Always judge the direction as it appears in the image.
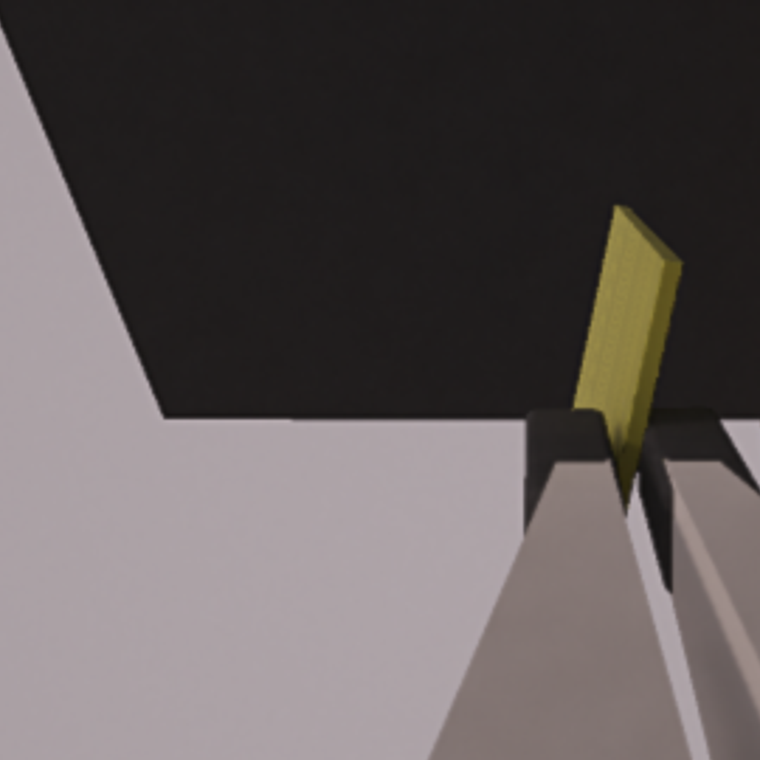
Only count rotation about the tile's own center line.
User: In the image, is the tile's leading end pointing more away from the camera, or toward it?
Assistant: Away

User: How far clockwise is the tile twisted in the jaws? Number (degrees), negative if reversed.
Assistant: 12
